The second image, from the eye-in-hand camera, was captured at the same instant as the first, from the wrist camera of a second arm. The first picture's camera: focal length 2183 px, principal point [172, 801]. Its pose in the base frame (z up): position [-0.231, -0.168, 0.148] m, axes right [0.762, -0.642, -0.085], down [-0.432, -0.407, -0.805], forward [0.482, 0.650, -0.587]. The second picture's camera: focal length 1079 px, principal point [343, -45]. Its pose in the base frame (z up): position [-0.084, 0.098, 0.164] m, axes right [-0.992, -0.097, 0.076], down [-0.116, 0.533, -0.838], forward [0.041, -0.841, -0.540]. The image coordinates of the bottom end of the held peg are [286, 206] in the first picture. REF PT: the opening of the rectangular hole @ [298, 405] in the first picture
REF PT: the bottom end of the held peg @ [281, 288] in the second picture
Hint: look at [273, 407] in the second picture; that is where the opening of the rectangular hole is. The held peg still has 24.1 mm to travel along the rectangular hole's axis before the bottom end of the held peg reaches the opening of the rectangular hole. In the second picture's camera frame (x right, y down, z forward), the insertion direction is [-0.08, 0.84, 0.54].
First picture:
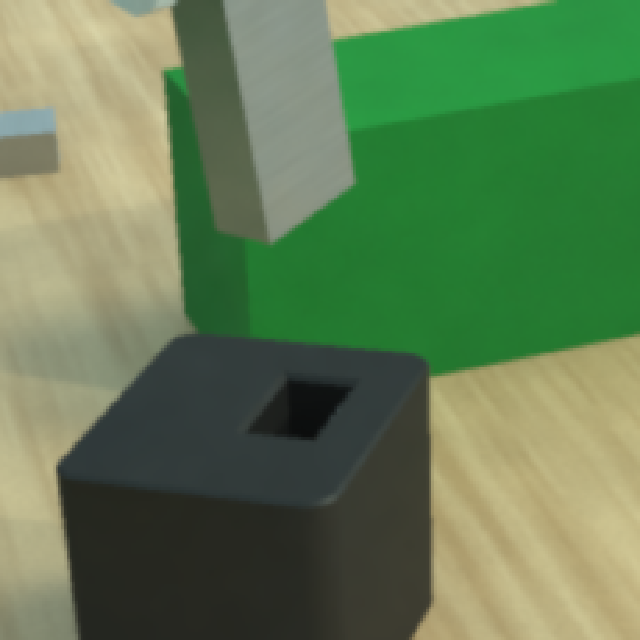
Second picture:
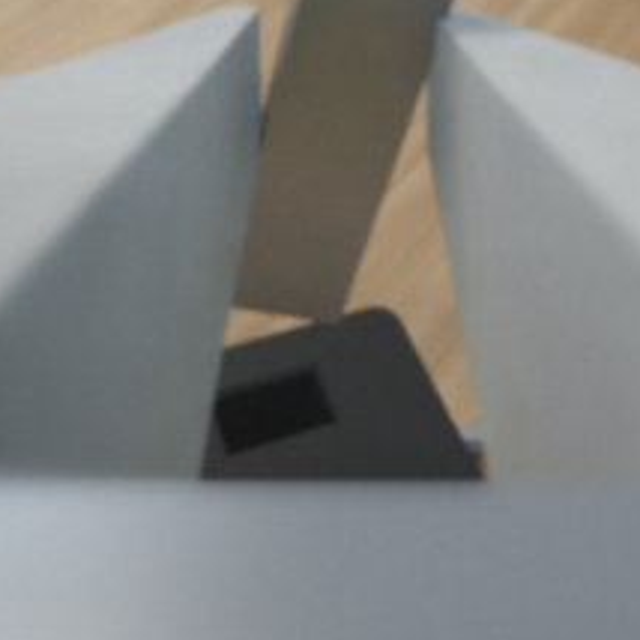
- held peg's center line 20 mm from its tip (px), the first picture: [254, 33]
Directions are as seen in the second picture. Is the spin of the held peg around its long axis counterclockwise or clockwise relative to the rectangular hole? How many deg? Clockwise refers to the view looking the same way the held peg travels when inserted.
clockwise, 22°
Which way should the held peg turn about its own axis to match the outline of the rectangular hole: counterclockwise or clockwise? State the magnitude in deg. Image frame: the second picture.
counterclockwise, 22°
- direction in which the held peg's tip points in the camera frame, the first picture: [0.20, 0.73, 0.65]
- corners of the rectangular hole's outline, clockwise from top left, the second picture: [211, 396], [314, 366], [336, 418], [229, 451]
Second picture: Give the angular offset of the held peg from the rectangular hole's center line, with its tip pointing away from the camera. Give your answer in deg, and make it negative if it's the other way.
1
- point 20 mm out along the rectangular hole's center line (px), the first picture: [289, 242]
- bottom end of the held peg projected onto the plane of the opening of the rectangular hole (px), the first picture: [297, 404]
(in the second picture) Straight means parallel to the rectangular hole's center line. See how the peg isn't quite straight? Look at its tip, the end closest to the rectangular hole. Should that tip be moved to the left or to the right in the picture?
Right
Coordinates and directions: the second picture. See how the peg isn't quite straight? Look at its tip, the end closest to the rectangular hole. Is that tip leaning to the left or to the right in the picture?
Left
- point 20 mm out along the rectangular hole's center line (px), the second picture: [280, 309]
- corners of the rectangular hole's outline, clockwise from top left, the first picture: [286, 374], [353, 381], [311, 437], [242, 429]
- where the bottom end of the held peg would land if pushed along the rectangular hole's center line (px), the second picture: [273, 408]
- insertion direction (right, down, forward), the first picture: [0.08, 0.80, 0.59]
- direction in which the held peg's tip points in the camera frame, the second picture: [-0.22, 0.81, 0.55]
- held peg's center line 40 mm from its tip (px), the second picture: [356, 39]
